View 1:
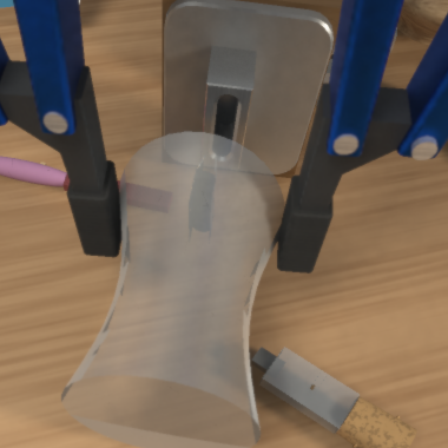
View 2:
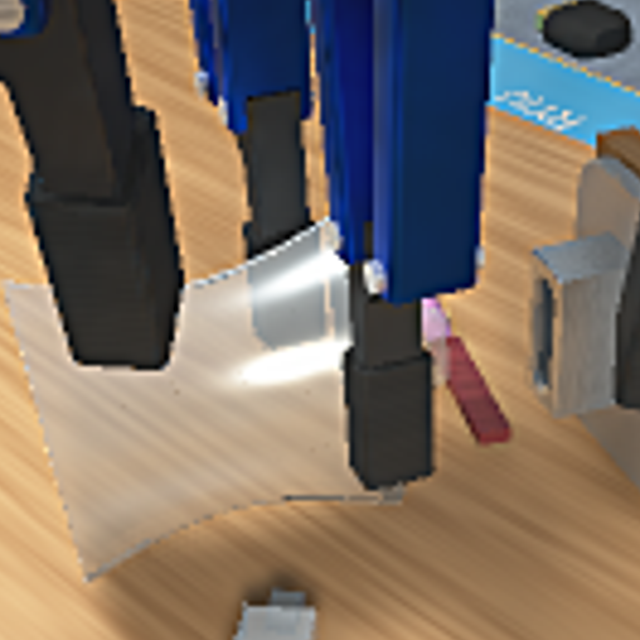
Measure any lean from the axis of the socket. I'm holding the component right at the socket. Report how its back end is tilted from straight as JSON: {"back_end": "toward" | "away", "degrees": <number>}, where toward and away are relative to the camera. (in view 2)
{"back_end": "away", "degrees": 3}
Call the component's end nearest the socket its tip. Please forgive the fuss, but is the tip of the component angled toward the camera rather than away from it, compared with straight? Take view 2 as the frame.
Yes
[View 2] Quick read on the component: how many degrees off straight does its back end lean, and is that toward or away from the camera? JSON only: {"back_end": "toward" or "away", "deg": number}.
{"back_end": "away", "deg": 3}
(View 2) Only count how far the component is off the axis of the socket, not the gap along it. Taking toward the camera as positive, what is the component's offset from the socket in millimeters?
-2 mm
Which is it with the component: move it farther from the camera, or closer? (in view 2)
Move it closer to the camera, 2 mm.
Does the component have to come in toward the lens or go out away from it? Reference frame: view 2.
in
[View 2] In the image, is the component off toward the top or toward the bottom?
Top
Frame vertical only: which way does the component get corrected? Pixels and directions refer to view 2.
Toward the bottom
